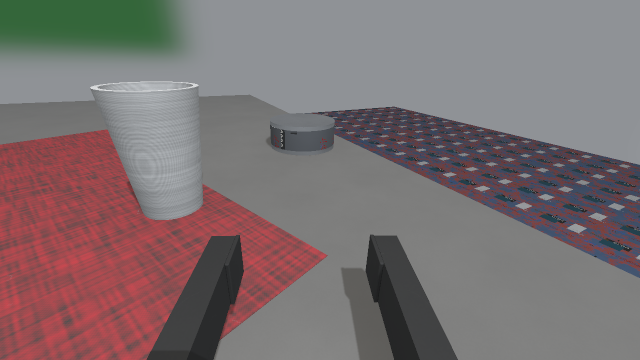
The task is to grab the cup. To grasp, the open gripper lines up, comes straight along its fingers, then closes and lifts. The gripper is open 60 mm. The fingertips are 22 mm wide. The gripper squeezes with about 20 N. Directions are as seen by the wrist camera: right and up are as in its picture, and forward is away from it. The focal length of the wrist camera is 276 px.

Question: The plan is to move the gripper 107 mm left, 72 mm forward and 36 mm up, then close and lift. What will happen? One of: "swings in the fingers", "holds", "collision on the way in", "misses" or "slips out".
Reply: holds

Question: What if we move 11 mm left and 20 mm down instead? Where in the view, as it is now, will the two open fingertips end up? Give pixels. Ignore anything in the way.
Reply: (219, 296) and (345, 294)

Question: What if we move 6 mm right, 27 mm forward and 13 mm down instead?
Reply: (265, 263) and (369, 262)

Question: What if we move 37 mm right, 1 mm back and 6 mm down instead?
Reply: (319, 266) and (443, 265)

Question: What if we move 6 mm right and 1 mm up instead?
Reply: (255, 251) and (380, 250)
